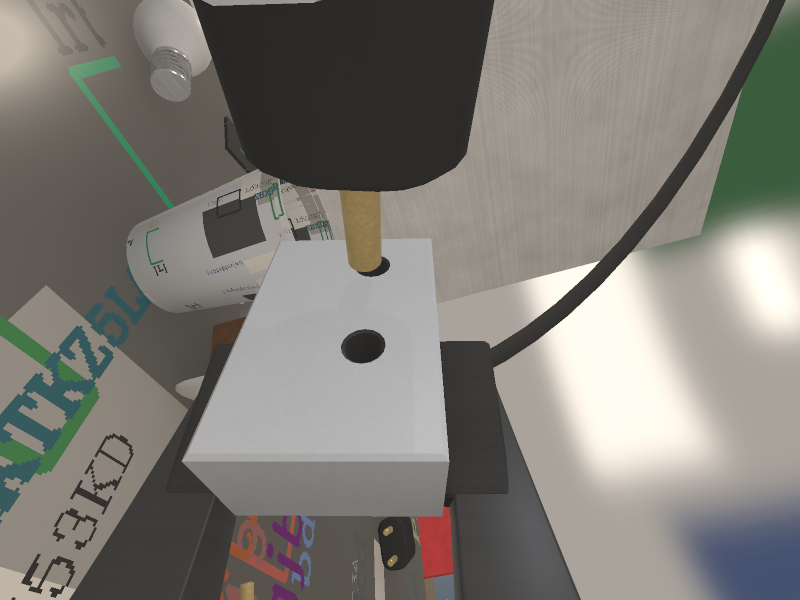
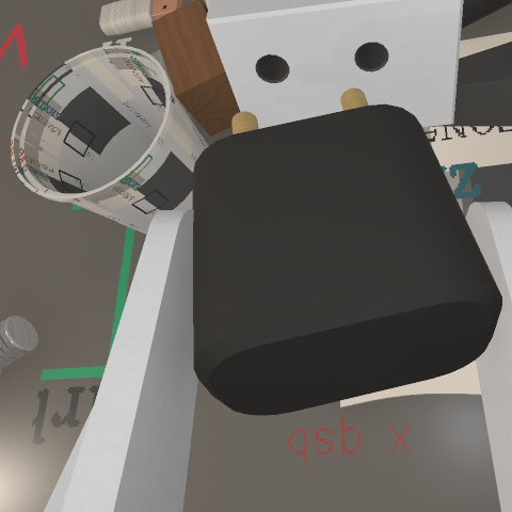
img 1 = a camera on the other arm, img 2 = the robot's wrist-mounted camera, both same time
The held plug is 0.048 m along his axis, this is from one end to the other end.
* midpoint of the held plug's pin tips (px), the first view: x=370, y=214
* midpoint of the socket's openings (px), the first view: x=368, y=301
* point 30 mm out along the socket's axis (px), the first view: x=343, y=100
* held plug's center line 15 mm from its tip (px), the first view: x=365, y=111
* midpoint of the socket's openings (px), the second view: x=321, y=63
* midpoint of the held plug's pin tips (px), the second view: x=298, y=108
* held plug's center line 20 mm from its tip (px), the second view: x=317, y=189
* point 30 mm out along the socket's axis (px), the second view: x=323, y=182
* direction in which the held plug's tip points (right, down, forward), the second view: [-0.20, -0.76, 0.62]
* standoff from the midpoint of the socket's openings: 14 mm
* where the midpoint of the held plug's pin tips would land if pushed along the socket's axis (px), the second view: x=300, y=60
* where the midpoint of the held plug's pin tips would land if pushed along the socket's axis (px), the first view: x=377, y=285

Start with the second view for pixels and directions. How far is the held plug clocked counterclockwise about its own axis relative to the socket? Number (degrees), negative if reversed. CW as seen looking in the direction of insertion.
-0.9

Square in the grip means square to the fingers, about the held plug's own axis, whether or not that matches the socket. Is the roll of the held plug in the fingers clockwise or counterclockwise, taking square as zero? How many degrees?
6.4 degrees counterclockwise

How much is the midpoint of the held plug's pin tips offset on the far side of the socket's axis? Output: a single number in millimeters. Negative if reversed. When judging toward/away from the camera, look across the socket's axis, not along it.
-1

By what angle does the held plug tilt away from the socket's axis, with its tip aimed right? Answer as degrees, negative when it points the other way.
-8.9

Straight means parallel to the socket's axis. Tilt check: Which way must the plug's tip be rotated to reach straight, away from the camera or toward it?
The tip must be rotated 5.3° toward the camera.

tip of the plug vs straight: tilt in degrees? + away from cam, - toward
+5.3°
